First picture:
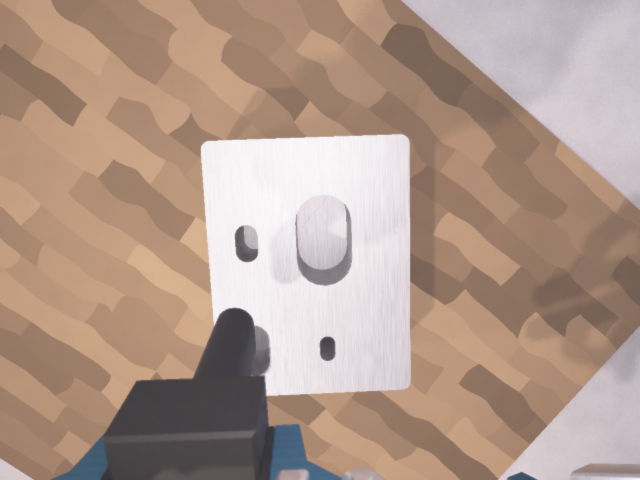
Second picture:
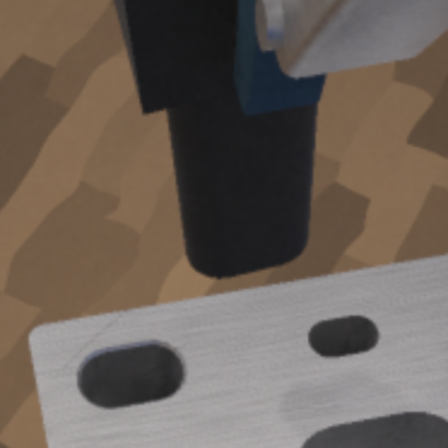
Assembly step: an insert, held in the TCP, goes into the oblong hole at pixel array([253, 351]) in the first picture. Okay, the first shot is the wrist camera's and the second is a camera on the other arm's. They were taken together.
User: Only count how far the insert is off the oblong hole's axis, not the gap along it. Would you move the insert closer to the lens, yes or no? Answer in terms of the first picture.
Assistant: No

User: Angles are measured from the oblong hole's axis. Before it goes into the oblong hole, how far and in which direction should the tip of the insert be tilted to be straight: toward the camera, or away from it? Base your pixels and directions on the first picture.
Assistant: 7° away from the camera

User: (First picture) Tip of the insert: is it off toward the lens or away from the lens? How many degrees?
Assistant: Toward the lens, 7°

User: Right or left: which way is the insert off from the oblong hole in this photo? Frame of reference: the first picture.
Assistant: It's off to the left.

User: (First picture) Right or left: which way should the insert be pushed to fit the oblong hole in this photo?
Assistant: It should be pushed to the right.
